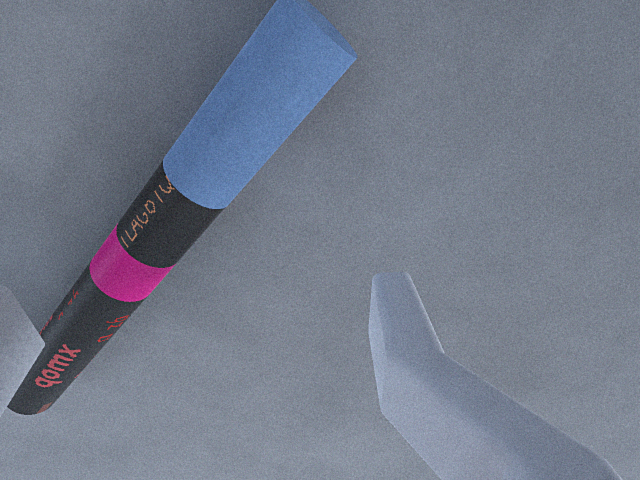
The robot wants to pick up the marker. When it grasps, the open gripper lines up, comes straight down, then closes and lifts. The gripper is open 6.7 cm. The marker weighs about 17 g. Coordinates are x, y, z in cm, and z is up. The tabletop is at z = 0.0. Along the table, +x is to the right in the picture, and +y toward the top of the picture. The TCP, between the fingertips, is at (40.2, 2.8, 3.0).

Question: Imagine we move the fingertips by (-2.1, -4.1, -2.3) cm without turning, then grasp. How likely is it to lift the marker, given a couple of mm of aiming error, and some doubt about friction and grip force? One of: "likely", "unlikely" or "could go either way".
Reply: unlikely

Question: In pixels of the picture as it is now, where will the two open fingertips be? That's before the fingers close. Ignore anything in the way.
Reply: (53, 354) and (279, 346)

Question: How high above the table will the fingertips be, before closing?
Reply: 0.7 cm

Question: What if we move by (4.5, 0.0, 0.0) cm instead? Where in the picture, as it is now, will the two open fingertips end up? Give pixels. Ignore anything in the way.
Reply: (260, 313) and (595, 302)

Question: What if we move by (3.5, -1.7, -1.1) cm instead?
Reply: (228, 327) and (501, 318)

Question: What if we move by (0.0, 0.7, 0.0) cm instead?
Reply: (11, 290) and (373, 279)

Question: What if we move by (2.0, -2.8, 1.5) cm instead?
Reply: (144, 463) and (464, 451)

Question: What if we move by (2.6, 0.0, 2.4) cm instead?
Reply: (117, 436) and (556, 420)
